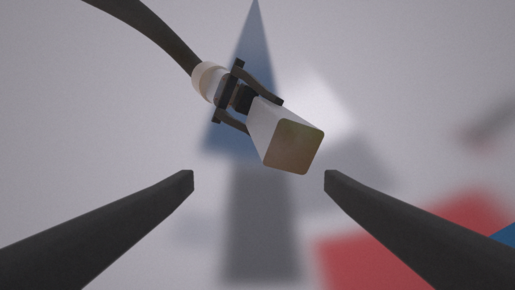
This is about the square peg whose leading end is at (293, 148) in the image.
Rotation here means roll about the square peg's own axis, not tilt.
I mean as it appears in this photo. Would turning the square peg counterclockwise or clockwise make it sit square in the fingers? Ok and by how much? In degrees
5° clockwise

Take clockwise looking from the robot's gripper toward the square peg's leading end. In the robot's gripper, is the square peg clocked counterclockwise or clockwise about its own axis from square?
Clockwise

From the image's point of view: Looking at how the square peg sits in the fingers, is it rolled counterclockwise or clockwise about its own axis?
Counterclockwise
